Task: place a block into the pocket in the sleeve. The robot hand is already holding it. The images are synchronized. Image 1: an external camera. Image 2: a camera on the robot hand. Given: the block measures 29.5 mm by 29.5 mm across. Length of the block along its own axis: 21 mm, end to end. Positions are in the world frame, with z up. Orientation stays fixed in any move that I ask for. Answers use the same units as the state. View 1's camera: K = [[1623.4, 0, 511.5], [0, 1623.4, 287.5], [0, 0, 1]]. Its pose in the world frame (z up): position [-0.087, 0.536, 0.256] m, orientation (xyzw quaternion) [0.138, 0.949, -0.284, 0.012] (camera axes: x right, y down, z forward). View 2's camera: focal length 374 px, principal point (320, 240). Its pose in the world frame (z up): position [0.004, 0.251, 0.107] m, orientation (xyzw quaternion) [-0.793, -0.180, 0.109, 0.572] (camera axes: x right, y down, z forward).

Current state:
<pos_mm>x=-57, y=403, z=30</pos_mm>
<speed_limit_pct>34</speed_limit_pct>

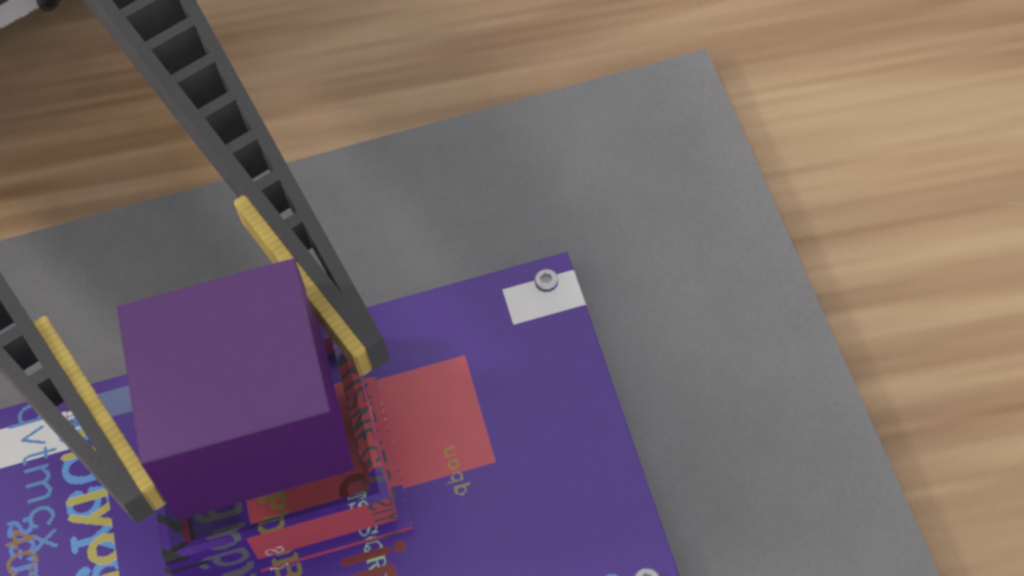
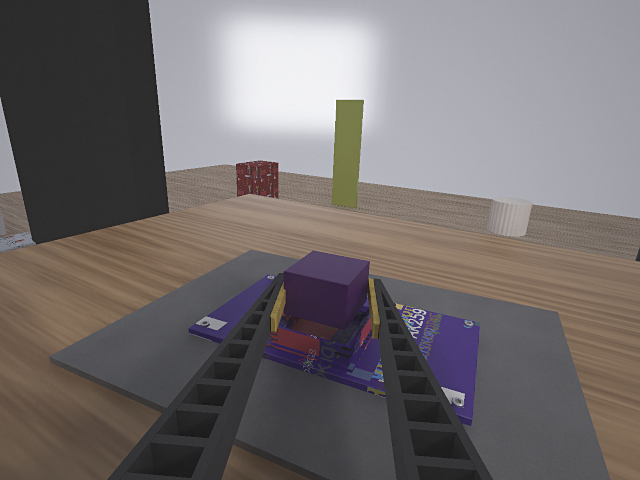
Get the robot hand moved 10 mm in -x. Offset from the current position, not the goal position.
x=-10, y=0, z=0
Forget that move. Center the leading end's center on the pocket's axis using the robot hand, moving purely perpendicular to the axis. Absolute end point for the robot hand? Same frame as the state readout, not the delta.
x=-57, y=403, z=30
